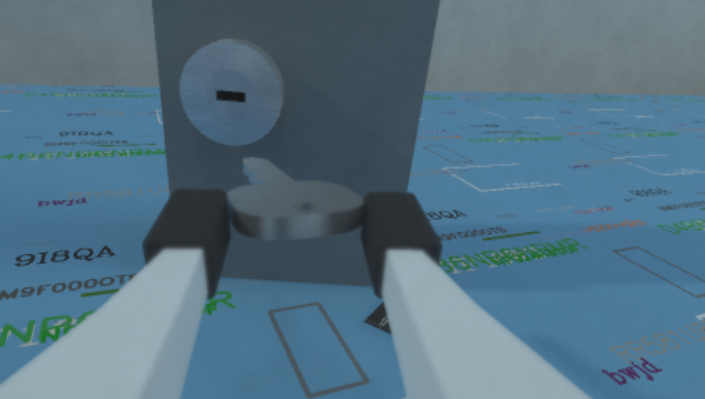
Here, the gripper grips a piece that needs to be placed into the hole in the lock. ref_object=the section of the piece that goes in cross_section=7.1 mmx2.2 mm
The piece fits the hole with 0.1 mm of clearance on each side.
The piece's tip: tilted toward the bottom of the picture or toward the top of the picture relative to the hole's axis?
Down

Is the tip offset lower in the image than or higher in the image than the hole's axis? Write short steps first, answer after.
Tip at [248, 162], hole at [231, 96]
Gap along the axis ≈ 23.4 mm
Pushed straight in, it lands at [261, 134]
Its miss has a component of 38.9 px toward the bottom of the picture
Scale that way ≈ 3.87 px/mm
Offset = 38.9 / 3.87 = 10.1 mm
Answer: Lower
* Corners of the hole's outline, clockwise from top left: [216, 89], [245, 92], [245, 102], [216, 100]
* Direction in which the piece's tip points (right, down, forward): [-0.36, -0.34, 0.87]
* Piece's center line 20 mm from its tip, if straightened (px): [231, 197]
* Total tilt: 21 degrees
